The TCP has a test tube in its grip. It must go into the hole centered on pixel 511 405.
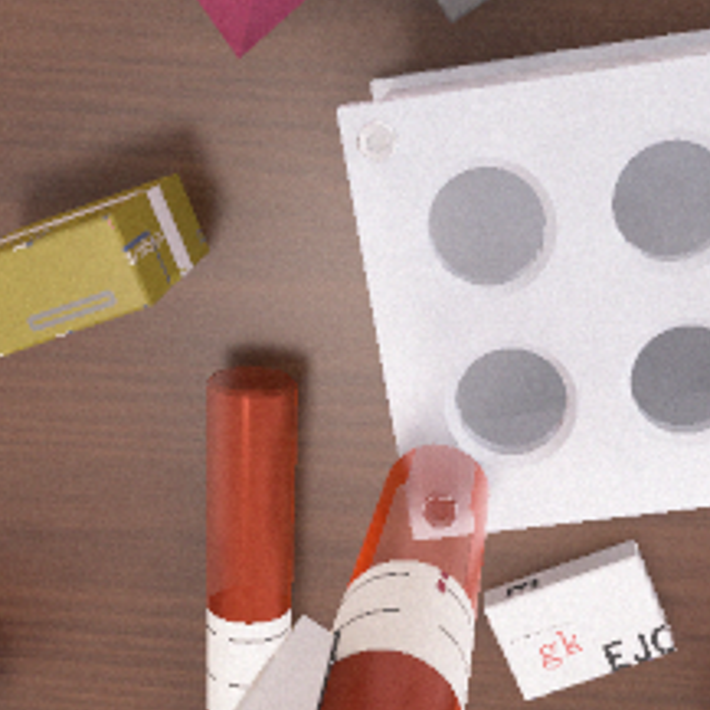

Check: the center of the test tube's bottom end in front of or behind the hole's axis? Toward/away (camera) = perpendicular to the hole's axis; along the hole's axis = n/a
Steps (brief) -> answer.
Tip at (437, 492), hole at (511, 405)
Gap along the axis ≈ 4.4 mm
Pushed straight in, it lands at (439, 482)
Its miss has a component of 84.3 px away from the viewer
Scale that way ≈ 5.55 px/mm
Offset = 84.3 / 5.55 = 15.2 mm
Answer: behind

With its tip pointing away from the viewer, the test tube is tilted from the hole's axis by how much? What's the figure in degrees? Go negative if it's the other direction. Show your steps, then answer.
If it were straight, the test tube would be seen about 23° from end-on
It's seen about 20° from end-on
Its tail end leans 23 - 20 = 3° toward the viewer, so its tip points away from the viewer
Answer: 3

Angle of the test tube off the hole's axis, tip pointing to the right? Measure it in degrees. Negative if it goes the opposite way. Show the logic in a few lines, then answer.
Tip at (437, 492)
50 mm back along its center line: (407, 620)
If it were straight, that would be at (413, 637)
The difference has a component of 7.1 px to the left
At about 7.56 px/mm, that's 7.1 / 7.56 = 0.9 mm
Its tail end leans asin(0.9 / 50) = 1° that way, so its tip points to the right
Answer: 1
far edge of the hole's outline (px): (504, 458)
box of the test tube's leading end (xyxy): [390, 447, 484, 536]
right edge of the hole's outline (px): (567, 412)
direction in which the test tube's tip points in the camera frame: [0.05, -0.35, 0.93]
